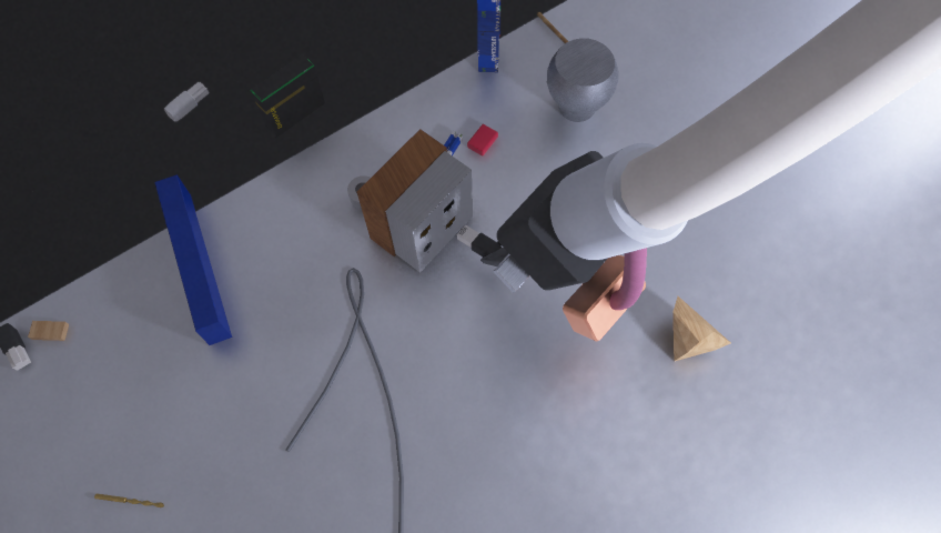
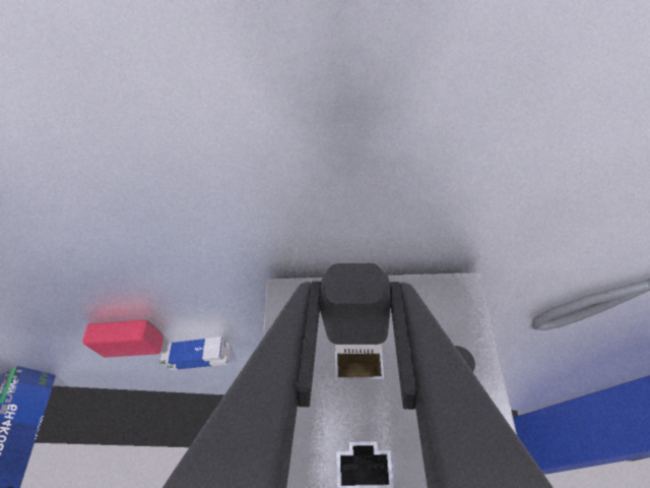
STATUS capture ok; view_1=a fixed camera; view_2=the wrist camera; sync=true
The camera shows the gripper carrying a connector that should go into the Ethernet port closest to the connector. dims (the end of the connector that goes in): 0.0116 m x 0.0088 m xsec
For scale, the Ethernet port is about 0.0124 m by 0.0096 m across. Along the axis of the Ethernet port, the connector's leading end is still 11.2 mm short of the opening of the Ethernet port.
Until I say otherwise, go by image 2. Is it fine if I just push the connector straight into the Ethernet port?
No. Tilt the connector's tail end 2 degrees to the right and 5 degrees further from the camera, pivoting on its leading end. Roll it 2 degrees anticlockwise, as seen from its tail end. Shift the connector 2.5 mm nearer to the camera. Then push it straight in.
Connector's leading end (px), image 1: (461, 231)
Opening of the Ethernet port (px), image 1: (450, 222)
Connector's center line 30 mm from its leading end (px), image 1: (491, 250)
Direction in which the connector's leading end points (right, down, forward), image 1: [-0.80, -0.51, 0.33]
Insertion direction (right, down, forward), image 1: [-0.77, -0.57, 0.27]
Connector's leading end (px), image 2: (358, 341)
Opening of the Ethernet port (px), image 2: (359, 364)
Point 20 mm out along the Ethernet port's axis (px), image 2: (360, 337)
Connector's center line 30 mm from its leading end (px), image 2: (355, 298)
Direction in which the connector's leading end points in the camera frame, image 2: [0.08, 0.48, 0.87]
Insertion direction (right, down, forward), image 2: [0.04, 0.55, 0.83]
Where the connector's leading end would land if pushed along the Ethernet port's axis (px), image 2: (358, 356)
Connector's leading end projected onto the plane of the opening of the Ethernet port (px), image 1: (450, 224)
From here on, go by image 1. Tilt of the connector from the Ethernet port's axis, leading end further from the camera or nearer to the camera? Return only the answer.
Further
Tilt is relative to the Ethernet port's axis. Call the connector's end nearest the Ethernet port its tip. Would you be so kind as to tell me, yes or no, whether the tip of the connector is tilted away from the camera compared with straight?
Yes
